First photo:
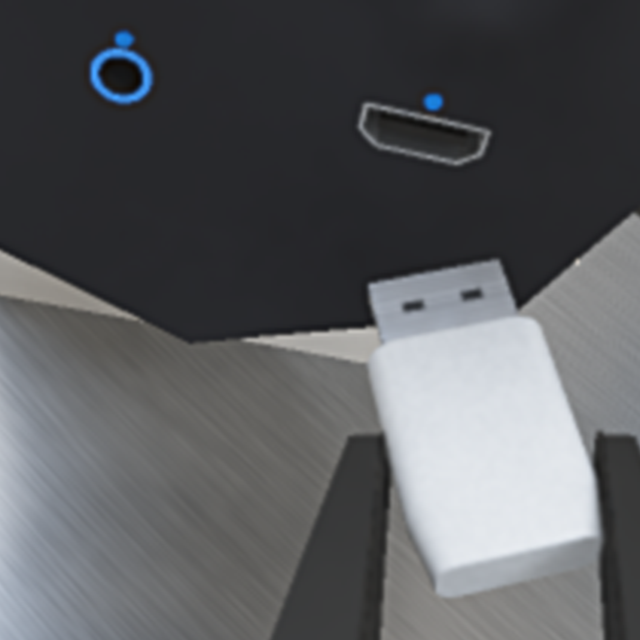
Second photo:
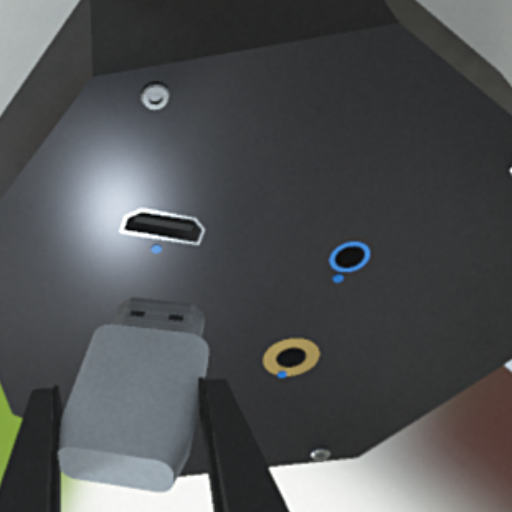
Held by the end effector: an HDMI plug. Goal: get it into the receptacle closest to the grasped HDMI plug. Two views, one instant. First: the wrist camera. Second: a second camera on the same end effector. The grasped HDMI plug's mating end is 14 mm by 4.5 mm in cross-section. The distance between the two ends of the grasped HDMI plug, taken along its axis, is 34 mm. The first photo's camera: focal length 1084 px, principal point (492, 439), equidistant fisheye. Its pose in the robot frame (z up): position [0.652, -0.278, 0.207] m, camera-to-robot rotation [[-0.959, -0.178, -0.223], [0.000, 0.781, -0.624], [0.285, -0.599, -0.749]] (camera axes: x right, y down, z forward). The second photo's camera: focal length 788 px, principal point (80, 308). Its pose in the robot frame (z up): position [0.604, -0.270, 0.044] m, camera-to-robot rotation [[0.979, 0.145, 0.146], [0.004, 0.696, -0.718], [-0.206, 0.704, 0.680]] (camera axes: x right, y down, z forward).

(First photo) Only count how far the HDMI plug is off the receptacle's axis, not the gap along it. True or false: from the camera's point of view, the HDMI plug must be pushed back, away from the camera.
False
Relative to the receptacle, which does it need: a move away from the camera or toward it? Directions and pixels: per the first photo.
toward
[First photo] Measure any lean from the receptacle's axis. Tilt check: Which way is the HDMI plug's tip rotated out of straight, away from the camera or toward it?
The tip is rotated 5° toward the camera.
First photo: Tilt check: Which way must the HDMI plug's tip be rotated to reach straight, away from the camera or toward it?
The tip must be rotated 5° away from the camera.
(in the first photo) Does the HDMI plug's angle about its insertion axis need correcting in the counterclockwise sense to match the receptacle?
No.
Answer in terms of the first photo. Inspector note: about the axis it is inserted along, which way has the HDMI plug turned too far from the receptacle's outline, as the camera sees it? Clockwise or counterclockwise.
counterclockwise
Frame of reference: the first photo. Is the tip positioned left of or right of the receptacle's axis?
Right
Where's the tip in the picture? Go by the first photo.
(434, 284)
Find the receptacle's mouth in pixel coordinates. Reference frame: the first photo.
(422, 136)
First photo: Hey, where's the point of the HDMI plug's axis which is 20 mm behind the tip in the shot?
(480, 437)
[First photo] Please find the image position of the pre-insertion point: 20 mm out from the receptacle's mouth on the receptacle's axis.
(413, 242)
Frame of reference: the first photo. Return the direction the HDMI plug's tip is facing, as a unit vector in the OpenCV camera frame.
[-0.25, -0.82, 0.52]
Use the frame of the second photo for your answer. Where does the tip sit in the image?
(161, 310)
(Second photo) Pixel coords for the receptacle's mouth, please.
(164, 226)
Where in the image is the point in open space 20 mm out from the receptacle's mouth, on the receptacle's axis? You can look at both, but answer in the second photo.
(173, 299)
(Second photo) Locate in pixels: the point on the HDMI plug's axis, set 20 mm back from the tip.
(136, 395)
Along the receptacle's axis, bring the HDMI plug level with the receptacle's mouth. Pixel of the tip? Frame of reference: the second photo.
(151, 218)
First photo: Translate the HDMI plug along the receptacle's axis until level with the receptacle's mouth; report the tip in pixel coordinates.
(441, 149)
